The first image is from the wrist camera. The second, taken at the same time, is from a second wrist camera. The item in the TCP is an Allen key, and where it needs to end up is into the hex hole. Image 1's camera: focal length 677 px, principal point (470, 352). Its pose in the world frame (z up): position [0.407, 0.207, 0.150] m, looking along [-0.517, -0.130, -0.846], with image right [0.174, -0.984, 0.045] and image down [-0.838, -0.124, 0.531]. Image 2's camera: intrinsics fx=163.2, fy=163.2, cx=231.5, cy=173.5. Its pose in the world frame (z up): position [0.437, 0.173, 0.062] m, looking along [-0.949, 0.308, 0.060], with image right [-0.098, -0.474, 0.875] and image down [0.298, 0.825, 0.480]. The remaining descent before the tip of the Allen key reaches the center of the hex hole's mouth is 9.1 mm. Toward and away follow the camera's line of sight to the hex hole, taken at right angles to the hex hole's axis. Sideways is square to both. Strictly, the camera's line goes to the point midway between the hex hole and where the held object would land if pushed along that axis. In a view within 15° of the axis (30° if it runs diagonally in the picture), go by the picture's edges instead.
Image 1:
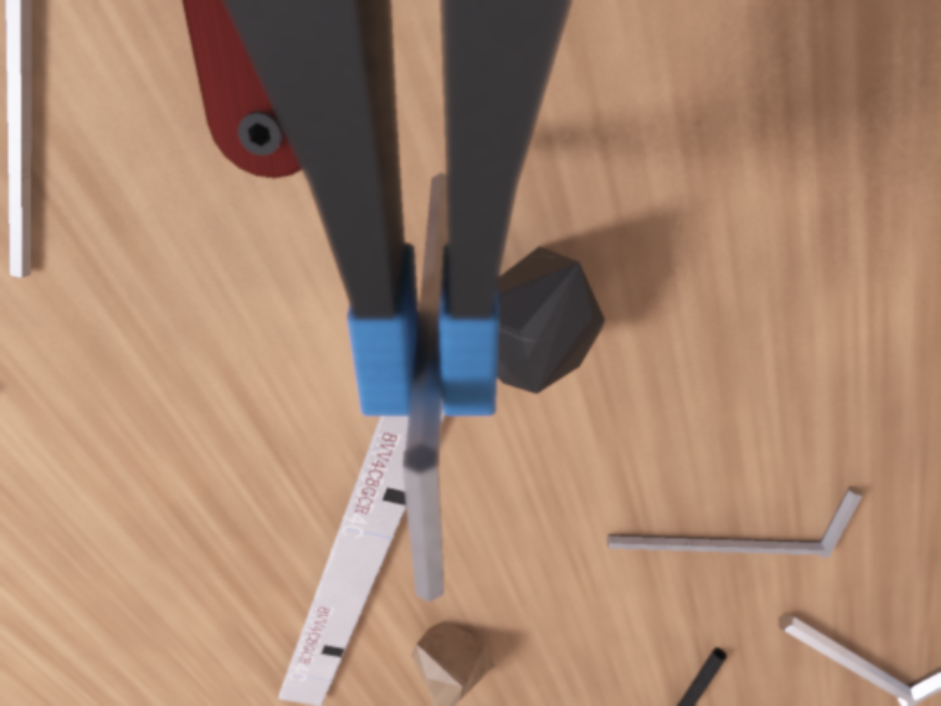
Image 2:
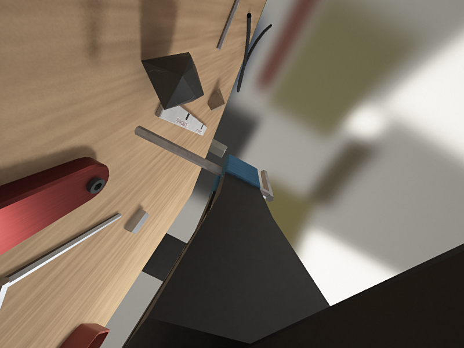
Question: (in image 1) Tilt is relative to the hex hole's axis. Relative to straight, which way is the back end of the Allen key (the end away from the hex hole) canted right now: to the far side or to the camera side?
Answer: Far side

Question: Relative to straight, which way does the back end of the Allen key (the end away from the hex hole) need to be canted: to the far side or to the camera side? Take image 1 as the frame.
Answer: Camera side

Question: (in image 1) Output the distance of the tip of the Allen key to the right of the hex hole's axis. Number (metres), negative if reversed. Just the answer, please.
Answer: 0.0359

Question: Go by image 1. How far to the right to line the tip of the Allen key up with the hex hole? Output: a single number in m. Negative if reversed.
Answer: -0.0359

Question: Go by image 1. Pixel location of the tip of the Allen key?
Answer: (441, 182)

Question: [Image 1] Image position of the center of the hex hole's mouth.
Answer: (259, 134)

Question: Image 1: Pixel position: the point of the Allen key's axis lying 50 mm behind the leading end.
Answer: (430, 347)

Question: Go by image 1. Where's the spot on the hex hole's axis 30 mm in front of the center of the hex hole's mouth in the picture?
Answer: (219, 182)

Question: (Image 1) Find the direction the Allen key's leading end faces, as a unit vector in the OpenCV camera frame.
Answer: [0.00, -0.65, 0.76]

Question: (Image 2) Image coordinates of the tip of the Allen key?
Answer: (136, 129)

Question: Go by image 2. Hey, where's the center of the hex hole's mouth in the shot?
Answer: (98, 186)

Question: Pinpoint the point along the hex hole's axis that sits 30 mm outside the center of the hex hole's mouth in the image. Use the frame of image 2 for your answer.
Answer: (151, 213)

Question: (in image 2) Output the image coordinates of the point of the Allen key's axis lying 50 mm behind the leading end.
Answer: (233, 178)

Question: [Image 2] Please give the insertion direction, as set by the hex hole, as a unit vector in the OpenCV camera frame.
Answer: [-0.88, -0.48, -0.06]

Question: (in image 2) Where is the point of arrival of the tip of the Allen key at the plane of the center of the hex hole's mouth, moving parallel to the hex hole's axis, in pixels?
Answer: (118, 119)

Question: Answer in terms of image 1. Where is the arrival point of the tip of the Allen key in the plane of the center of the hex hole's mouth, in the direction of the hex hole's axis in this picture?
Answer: (441, 168)
